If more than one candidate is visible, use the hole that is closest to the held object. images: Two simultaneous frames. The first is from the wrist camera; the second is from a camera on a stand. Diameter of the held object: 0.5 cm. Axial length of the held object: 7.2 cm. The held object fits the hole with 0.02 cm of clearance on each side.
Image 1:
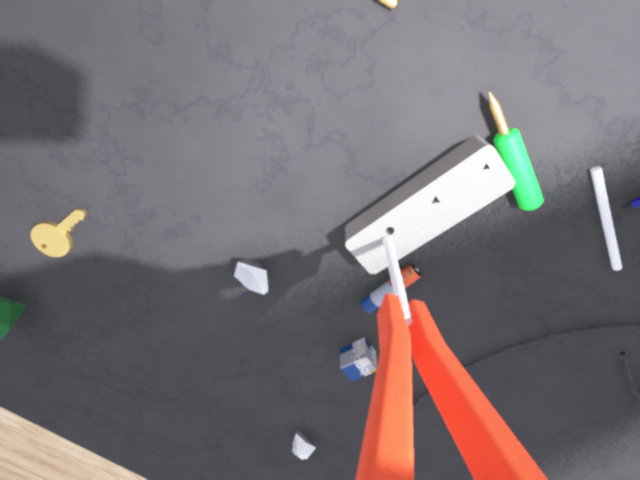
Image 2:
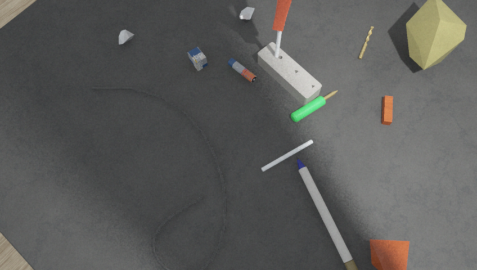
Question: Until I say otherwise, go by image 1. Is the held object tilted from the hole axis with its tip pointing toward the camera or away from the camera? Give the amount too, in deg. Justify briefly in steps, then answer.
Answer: Tip at (387, 240)
50 mm back along its center line: (398, 289)
If it were straight, that would be at (398, 292)
The difference has a component of 2.4 px toward the camera
At about 1.8 px/mm, that's 2.4 / 1.8 = 1.3 mm
Its rear end leans asin(1.3 / 50) = 1° that way, so its tip points away from the camera
=> away, 1 degree

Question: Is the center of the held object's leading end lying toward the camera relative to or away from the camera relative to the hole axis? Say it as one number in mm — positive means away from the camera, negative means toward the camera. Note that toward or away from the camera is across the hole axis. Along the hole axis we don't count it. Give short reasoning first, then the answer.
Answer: Image 1: tip at (387, 240), hole at (389, 231)
Image 2: tip at (276, 56), hole at (280, 57)
Let g be the gap along the axis, d the offset away from image 1's camera, and s the offset to the right in image 1
s ≈ -2.6 mm
In image 1 it looks 4.8 mm out along the axis: 0.46 g + 0.89 d + 0.01 s = 4.8
In image 2 it looks 1.0 mm out along the axis: 0.57 g - 0.35 d - 0.74 s = 1.0
Solving: g = 1.3 mm, d = 4.8 mm
=> 4.8

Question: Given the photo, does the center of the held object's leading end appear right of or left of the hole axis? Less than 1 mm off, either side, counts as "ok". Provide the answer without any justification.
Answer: left
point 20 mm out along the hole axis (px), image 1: (394, 248)
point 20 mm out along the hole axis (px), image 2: (281, 48)
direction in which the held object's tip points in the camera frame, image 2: [0.01, 0.38, 0.93]
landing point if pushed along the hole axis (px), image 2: (276, 56)
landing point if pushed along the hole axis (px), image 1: (387, 239)
